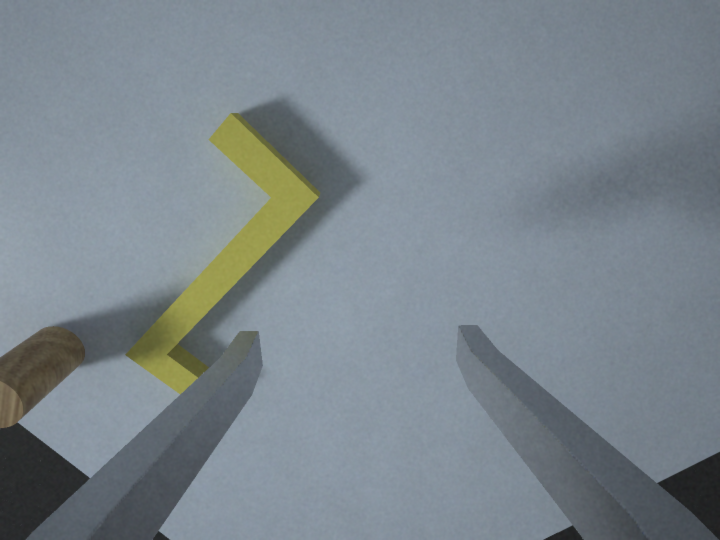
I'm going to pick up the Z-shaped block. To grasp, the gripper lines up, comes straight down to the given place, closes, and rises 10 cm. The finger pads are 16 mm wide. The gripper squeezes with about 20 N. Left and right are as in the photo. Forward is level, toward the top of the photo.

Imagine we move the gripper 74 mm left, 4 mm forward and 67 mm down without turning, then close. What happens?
It's held firmly, and lifts cleanly.

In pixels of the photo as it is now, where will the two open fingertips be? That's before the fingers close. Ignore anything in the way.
(146, 277) and (290, 274)
